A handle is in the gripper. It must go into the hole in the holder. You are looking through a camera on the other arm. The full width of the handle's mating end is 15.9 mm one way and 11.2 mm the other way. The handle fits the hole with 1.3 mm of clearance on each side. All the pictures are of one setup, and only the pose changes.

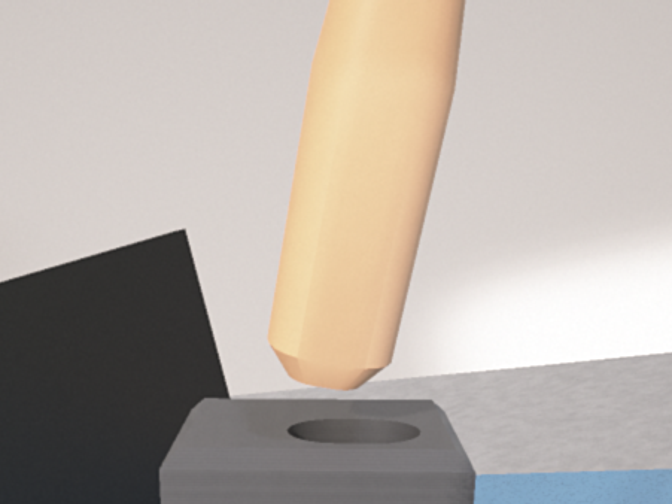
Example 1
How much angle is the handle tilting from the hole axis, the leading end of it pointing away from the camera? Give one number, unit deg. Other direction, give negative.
+10
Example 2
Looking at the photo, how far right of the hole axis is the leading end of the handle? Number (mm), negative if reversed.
-4.0
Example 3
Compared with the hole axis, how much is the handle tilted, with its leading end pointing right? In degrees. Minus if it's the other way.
-10
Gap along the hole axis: 9.1 mm

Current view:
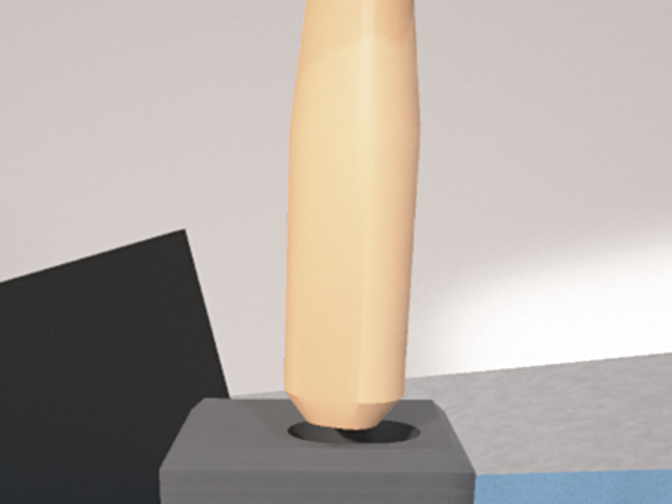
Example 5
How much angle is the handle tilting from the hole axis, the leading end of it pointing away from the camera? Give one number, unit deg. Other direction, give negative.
0
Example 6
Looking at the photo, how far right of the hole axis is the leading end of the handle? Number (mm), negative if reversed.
-1.6
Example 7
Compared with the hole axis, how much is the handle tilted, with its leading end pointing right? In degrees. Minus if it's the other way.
-1
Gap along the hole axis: 2.9 mm

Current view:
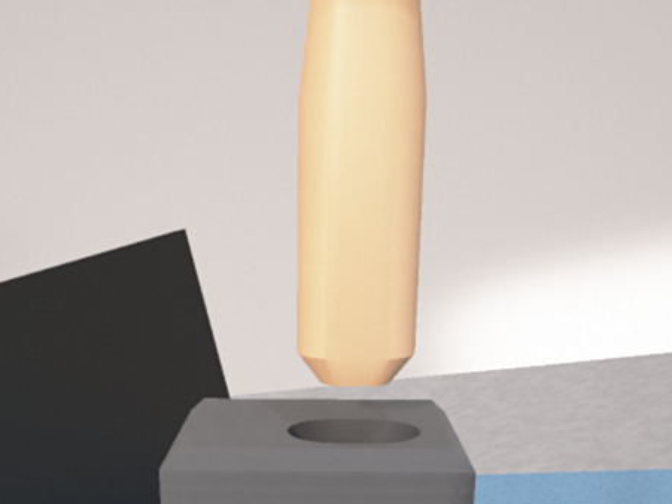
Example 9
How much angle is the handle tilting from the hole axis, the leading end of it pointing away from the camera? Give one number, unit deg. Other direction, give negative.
0
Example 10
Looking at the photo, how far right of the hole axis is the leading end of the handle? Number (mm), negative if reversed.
0.0
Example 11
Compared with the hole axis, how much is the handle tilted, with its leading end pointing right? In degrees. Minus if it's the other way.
0
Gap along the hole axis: 6.9 mm

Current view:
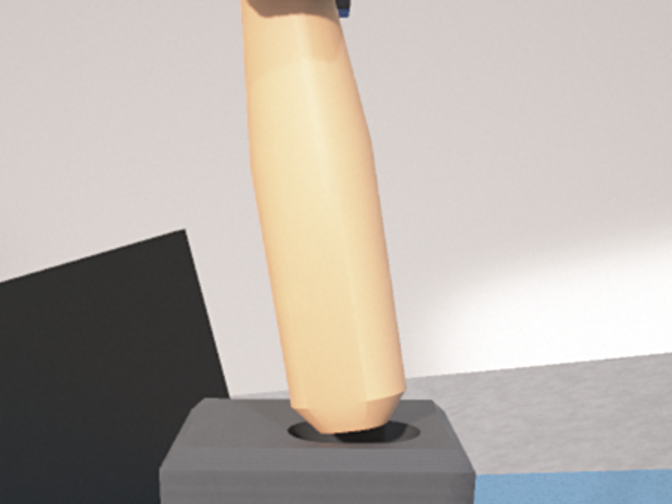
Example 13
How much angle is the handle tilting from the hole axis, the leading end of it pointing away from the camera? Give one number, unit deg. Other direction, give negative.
-4
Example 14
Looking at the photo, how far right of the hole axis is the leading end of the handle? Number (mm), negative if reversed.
-0.1
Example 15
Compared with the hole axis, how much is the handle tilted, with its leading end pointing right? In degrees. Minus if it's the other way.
+10
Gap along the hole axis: 1.1 mm
